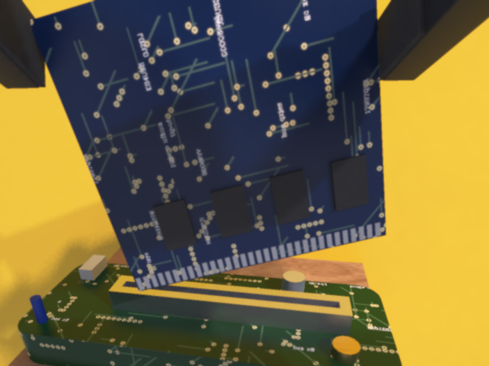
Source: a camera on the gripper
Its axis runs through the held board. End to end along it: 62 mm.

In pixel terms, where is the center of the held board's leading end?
(258, 263)
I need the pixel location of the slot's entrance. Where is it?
(226, 293)
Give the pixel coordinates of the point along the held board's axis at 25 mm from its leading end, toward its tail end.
(237, 168)
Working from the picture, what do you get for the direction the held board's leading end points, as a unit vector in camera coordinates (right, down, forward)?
[0.24, 0.86, 0.44]
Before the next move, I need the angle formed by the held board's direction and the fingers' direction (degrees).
64°
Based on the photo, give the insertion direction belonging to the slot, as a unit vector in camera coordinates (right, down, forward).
[0.02, 0.87, 0.50]
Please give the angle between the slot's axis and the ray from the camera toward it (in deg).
55°
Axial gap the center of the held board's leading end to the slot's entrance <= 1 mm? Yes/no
no
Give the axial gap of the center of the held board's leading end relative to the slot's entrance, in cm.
1.59 cm
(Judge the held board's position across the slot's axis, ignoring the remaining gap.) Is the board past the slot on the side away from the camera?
No
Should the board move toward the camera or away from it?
away
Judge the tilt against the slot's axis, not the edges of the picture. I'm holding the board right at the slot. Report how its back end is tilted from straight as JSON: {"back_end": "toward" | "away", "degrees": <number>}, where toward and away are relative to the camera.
{"back_end": "away", "degrees": 2}
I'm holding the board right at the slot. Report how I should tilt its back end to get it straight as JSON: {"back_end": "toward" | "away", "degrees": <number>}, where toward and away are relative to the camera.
{"back_end": "toward", "degrees": 2}
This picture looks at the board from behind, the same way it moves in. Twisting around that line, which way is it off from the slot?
Counterclockwise.
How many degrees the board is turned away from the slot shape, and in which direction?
13° counterclockwise
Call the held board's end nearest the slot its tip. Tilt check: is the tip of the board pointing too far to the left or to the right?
right
